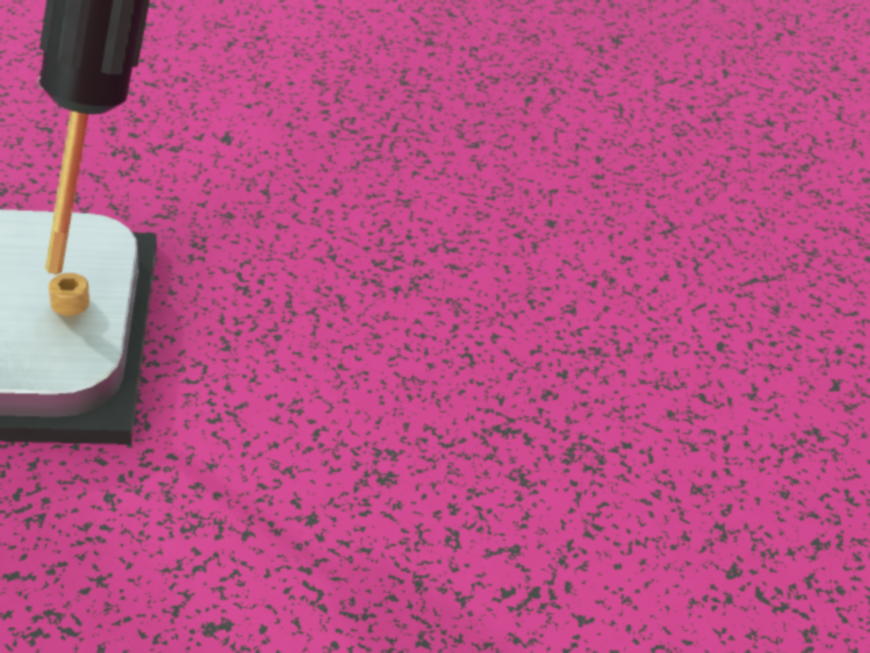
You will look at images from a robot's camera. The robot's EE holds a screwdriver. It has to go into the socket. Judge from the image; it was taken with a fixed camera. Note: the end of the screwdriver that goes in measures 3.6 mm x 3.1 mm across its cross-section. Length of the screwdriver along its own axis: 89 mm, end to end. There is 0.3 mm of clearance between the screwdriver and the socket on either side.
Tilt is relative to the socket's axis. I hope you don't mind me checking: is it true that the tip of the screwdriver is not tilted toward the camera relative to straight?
No
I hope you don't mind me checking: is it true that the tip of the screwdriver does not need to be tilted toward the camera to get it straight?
Yes
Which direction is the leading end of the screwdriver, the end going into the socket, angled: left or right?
left
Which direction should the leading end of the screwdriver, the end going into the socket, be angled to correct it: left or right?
right
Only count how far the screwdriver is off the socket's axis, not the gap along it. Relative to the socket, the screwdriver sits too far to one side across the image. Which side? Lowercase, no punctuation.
left
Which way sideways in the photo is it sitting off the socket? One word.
left
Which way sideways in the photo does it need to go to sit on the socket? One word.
right
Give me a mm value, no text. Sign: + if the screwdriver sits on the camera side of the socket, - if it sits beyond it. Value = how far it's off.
-1.0
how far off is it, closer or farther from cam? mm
farther, 1.0 mm
